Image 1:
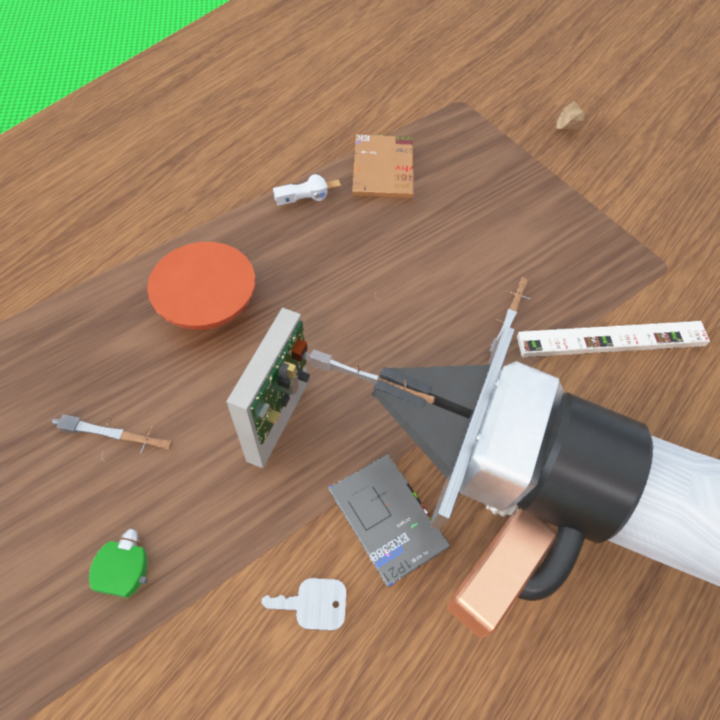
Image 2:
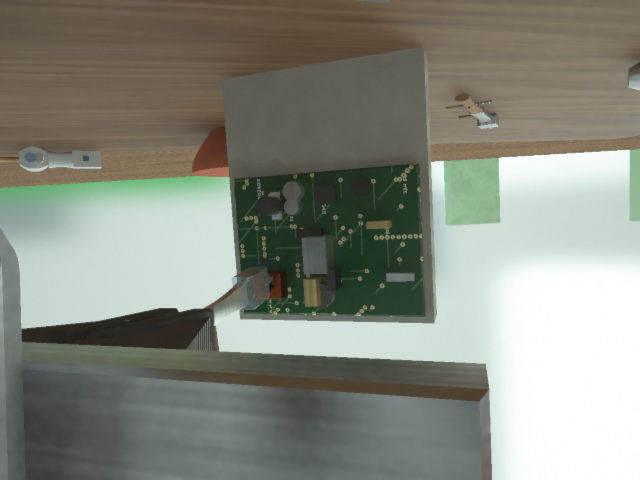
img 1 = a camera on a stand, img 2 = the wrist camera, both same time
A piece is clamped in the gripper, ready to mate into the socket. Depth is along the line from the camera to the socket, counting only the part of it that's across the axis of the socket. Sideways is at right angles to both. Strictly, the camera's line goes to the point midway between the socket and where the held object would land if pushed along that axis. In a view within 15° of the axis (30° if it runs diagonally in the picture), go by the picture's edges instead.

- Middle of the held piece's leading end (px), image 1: [304, 354]
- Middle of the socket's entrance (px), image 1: [304, 352]
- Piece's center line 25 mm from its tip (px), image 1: [344, 368]
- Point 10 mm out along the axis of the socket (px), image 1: [320, 357]
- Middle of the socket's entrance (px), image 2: [266, 286]
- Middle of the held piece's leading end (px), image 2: [265, 277]
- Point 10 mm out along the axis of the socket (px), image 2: [252, 292]
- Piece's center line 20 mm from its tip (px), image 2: [237, 297]
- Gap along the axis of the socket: 0.4 mm
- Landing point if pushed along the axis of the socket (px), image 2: [266, 277]
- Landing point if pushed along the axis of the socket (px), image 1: [304, 354]

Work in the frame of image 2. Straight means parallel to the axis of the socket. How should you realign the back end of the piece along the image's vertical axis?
Tilt it up

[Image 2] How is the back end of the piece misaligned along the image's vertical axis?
Tilted down

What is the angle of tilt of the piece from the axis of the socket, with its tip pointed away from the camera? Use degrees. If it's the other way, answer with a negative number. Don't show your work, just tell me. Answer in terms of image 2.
0

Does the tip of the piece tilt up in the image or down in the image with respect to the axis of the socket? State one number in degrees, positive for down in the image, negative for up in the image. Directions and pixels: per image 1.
1
